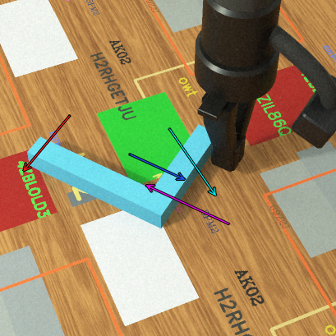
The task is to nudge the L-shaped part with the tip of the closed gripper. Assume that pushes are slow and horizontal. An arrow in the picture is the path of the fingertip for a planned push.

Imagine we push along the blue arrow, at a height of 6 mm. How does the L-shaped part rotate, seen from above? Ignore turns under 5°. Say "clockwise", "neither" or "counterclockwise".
clockwise
